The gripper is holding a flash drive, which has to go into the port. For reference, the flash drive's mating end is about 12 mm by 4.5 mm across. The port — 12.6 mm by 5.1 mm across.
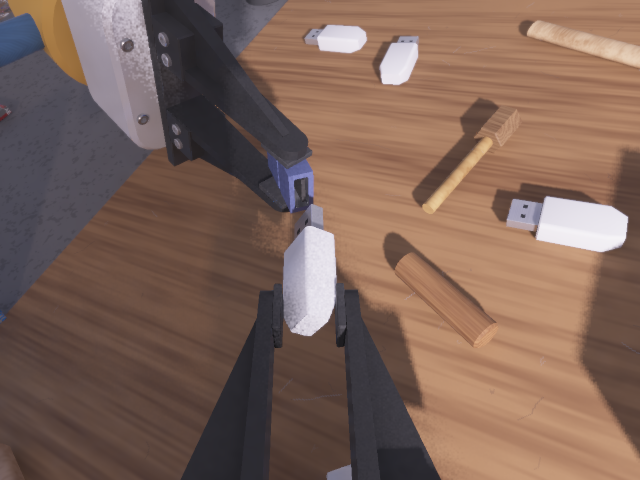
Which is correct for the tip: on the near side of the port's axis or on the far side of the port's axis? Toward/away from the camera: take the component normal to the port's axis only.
far side
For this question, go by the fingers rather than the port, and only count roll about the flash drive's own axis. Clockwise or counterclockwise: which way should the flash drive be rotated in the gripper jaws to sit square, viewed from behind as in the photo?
Counterclockwise
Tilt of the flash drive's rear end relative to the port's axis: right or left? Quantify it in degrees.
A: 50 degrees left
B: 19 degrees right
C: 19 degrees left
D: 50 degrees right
C
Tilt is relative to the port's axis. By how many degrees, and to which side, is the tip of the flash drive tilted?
19° to the right
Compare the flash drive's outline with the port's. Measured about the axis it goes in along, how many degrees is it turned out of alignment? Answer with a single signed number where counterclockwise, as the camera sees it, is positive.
-29 degrees
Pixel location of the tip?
[308, 216]
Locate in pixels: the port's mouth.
[301, 193]
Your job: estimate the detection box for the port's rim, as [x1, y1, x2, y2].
[293, 176, 309, 208]
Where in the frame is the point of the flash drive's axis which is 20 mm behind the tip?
[308, 263]
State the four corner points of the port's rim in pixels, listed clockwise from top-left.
[293, 179], [308, 176], [309, 205], [295, 208]
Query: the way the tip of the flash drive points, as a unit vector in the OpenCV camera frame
[-0.02, -0.77, 0.64]
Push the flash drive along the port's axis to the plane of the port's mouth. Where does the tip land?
[301, 202]
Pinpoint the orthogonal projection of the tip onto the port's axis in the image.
[308, 207]
